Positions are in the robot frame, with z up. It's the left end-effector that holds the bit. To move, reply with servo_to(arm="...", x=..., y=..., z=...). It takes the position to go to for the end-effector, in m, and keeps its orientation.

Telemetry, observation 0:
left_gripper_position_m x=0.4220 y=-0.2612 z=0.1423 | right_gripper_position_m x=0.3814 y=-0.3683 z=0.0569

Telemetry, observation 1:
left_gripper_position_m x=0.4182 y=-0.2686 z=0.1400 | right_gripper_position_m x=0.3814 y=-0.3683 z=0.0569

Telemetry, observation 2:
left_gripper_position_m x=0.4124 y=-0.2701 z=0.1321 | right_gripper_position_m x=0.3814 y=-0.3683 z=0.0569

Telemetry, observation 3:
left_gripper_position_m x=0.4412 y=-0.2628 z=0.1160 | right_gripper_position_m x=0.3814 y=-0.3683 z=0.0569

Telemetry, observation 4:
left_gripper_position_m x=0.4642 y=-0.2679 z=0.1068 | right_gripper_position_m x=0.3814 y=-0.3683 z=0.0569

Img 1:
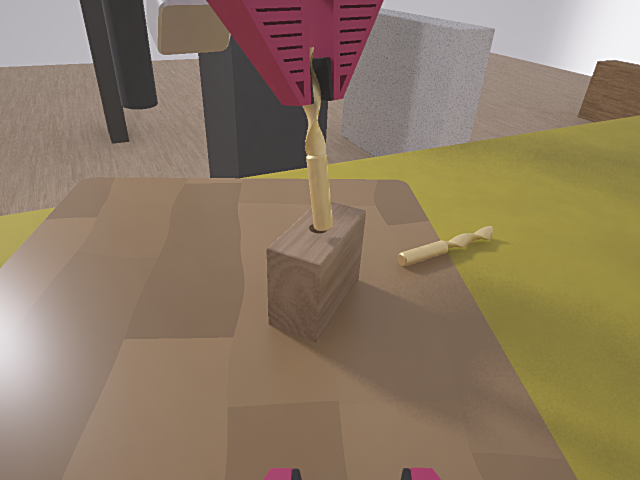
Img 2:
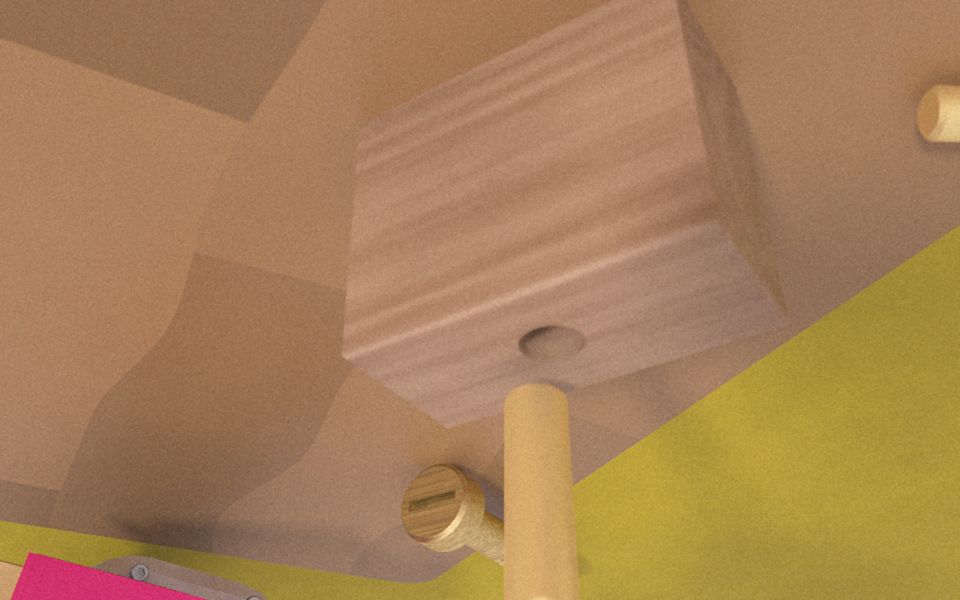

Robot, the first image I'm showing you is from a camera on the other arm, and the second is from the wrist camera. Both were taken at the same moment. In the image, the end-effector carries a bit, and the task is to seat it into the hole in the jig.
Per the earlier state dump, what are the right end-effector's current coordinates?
x=0.3814 y=-0.3683 z=0.0569
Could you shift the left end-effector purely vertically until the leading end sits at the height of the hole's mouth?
servo_to(arm="left", x=0.4642, y=-0.2679, z=0.1022)
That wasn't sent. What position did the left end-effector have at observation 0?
x=0.4220 y=-0.2612 z=0.1423
